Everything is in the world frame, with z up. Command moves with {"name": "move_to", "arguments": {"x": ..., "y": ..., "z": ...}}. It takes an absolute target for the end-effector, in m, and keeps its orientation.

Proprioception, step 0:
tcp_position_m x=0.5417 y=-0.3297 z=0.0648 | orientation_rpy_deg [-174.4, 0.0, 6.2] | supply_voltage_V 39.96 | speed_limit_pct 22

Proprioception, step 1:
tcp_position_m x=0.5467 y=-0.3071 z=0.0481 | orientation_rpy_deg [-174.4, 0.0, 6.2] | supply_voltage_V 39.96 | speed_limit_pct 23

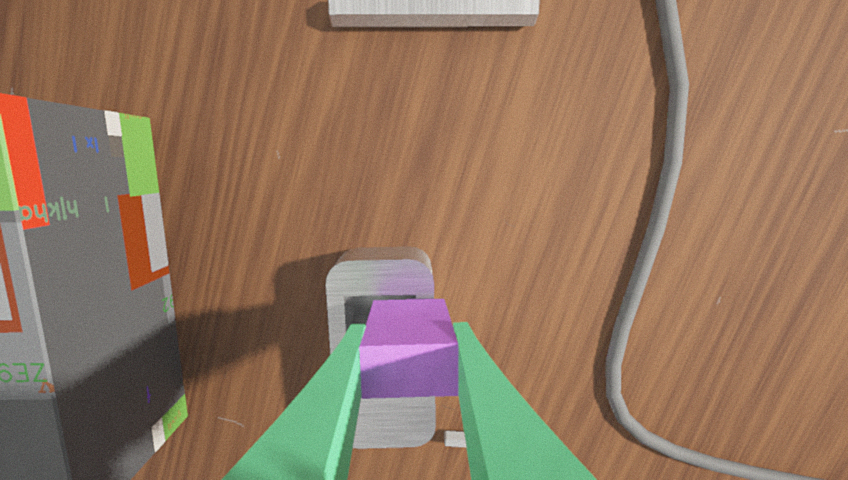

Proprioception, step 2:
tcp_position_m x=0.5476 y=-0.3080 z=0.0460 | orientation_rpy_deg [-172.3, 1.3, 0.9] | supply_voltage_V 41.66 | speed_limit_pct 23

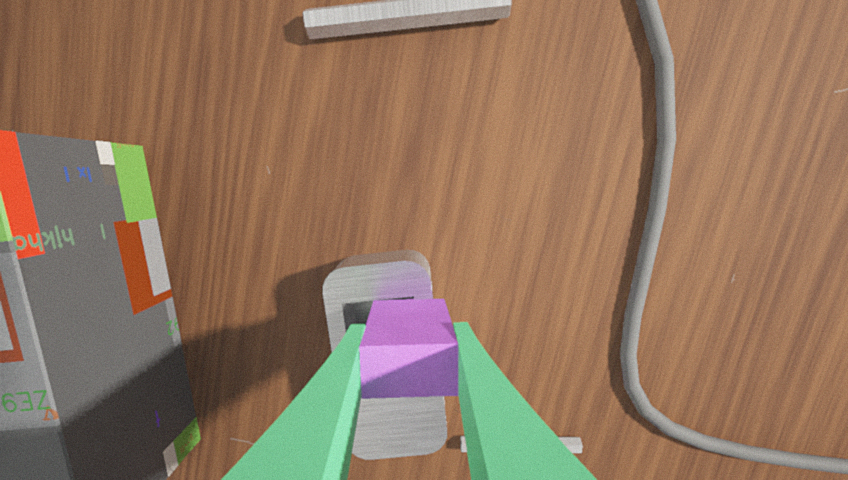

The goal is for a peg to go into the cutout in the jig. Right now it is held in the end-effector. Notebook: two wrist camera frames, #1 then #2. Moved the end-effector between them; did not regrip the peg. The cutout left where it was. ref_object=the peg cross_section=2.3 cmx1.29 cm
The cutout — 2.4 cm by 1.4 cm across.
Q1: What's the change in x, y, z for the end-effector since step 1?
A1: x=0.0009 y=-0.0009 z=-0.0021
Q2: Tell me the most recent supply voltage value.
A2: 41.66 V
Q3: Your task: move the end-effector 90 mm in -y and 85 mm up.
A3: {"name": "move_to", "arguments": {"x": 0.5476, "y": -0.3980, "z": 0.1310}}
